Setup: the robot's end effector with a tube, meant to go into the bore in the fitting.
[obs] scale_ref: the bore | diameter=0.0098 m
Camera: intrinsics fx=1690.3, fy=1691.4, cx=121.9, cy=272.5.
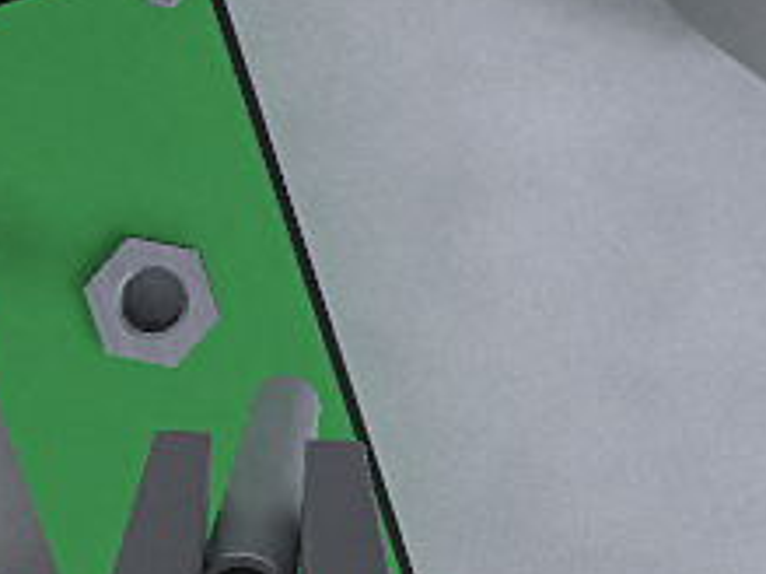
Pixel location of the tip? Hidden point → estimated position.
(285, 407)
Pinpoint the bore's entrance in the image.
(151, 302)
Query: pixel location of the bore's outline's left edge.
(119, 302)
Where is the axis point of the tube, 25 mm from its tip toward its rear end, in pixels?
(273, 459)
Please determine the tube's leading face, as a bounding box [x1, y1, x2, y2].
[251, 374, 319, 440]
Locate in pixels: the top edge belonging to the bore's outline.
(151, 271)
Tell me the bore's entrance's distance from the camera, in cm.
25.6 cm
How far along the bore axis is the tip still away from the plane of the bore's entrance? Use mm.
Hard to tell from nearly end-on: about 18 to 45 mm. A side view would settle it.
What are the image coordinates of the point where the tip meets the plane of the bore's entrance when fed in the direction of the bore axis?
(284, 350)
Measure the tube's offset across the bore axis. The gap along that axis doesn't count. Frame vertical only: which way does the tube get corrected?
Toward the top
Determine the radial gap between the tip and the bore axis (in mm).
21.4 mm
